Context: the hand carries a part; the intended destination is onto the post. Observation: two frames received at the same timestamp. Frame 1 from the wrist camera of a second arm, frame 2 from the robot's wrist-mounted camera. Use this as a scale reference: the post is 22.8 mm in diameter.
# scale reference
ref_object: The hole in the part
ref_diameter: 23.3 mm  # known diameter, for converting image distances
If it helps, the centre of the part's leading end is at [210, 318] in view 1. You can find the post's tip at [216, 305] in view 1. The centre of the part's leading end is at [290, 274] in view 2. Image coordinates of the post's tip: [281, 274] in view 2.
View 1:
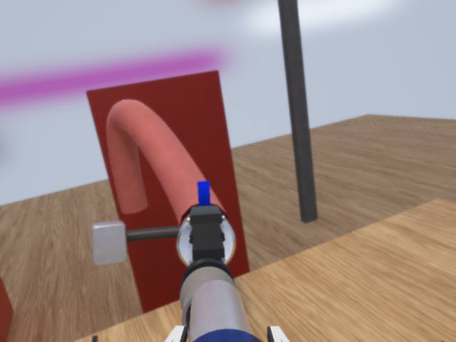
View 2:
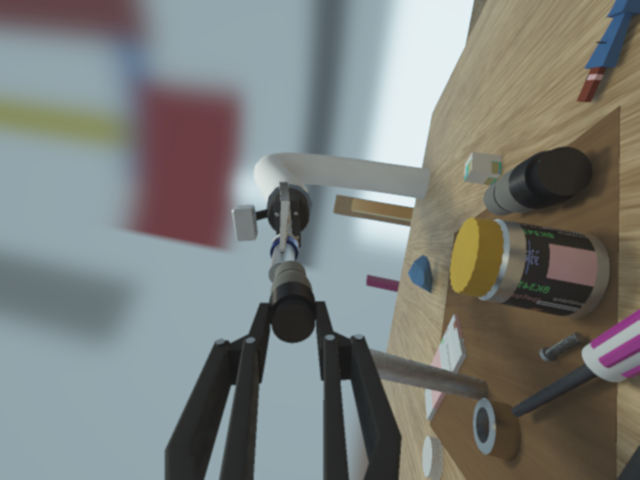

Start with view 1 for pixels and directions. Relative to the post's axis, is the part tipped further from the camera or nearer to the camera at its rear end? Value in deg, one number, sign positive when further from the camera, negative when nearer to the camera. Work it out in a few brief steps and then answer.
Leading end at [210, 318]
50 mm back along its center line: [208, 288]
If it were straight, that would be at [208, 284]
The difference has a component of 4.4 px further from the camera
At about 1.64 px/mm, that's 4.4 / 1.64 = 2.7 mm
Its rear end leans asin(2.7 / 50) = 3° that way, so its leading end points nearer to the camera
=> 3
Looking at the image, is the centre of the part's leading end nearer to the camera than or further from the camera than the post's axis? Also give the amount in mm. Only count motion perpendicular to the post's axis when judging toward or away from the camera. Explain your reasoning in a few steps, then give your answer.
View 1: leading end at [210, 318], post at [216, 305]
View 2: leading end at [290, 274], post at [281, 274]
Let g be the gap along the axis, d the offset away from view 1's camera, and s the offset to the right in view 1
s ≈ -3.3 mm
In view 1 it looks -5.3 mm out along the axis: 0.35 g - 0.93 d - 0.03 s = -5.3
In view 2 it looks 8.1 mm across the axis (right is positive): 0.99 d + 0.12 s = 8.1
Solving: g = 7.4 mm, d = 8.6 mm
=> 8.6 mm further
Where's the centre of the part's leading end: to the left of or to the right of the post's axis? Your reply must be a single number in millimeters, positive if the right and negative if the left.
-3.3
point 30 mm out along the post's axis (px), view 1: [214, 284]
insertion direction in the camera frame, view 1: [0.08, 0.00, -1.00]
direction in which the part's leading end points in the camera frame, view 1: [0.08, -0.06, -1.00]
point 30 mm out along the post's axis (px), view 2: [278, 289]
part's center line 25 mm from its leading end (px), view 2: [291, 287]
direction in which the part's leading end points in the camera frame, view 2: [-0.12, -0.29, 0.95]
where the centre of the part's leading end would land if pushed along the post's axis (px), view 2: [290, 271]
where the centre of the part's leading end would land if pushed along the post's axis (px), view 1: [211, 325]
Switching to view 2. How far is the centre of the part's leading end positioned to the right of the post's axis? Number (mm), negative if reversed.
8.2
